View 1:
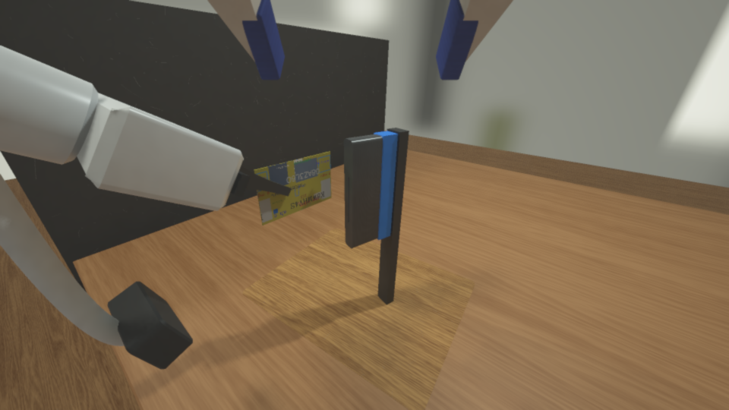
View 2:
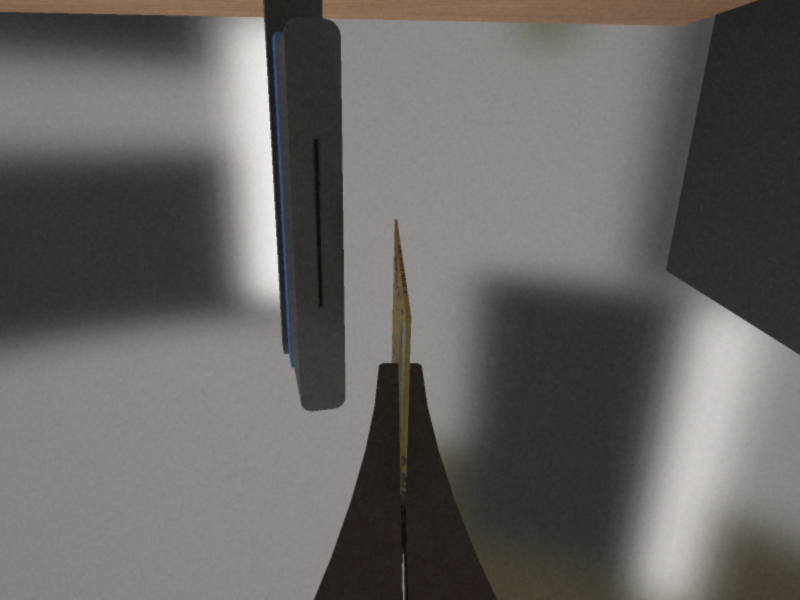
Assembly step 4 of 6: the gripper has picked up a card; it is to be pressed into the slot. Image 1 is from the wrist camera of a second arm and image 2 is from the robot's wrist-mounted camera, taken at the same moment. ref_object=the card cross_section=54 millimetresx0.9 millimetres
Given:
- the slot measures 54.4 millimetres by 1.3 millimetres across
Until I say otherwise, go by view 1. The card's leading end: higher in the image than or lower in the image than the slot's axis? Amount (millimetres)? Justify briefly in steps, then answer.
Leading end at [330, 175], slot at [348, 200]
Gap along the axis ≈ 8.0 mm
Pushed straight in, it lands at [336, 174]
Its miss has a component of 28.7 px toward the top of the picture
Scale that way ≈ 0.91 px/mm
Offset = 28.7 / 0.91 = 31.5 mm
=> higher, 31.5 mm
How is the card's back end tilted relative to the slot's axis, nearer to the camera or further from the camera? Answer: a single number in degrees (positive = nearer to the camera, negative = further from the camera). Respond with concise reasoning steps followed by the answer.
If it were straight, the card would be seen about 64° from end-on
It's seen about 52° from end-on
Its back end leans 64 - 52 = 12° nearer to the camera, so its leading end points further from the camera
=> 12
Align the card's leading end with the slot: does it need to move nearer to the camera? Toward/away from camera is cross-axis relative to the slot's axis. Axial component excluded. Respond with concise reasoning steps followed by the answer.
View 1: leading end at [330, 175], slot at [348, 200]
View 2: leading end at [394, 299], slot at [318, 227]
Let g be the gap along the axis, d the offset away from view 1's camera, and s the offset downward in view 1
s ≈ -31.5 mm
In view 1 it looks 11.1 mm out along the axis: 0.88 g + 0.48 d + 0.03 s = 11.1
In view 2 it looks 8.6 mm across the axis (right is positive): 1.0 d + 0.07 s = 8.6
Solving: g = 7.8 mm, d = 10.8 mm
=> yes
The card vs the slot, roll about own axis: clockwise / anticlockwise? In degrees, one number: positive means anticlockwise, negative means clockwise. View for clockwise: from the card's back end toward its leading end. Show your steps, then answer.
Across its leading end, its midline runs from [330, 152] to [331, 196]
Matched to the slot, that would run from [330, 152] to [331, 196]
So it's rolled about 0°
=> 0
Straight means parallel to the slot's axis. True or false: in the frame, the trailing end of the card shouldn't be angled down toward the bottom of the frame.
True
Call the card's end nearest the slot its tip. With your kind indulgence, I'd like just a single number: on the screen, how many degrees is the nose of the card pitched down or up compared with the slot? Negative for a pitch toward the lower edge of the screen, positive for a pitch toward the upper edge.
+5°
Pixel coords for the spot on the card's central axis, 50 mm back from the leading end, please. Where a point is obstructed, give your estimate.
[292, 188]
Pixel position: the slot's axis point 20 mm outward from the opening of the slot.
[332, 205]
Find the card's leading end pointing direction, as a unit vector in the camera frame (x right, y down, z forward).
[0.67, -0.31, 0.67]
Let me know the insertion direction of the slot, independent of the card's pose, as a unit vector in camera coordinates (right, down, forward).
[0.82, -0.24, 0.51]
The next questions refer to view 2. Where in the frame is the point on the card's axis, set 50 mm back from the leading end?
[398, 366]
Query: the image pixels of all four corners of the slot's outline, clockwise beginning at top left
[314, 142], [318, 142], [322, 303], [319, 303]
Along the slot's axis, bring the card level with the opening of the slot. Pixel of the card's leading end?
[388, 292]
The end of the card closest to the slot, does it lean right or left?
It leans right.
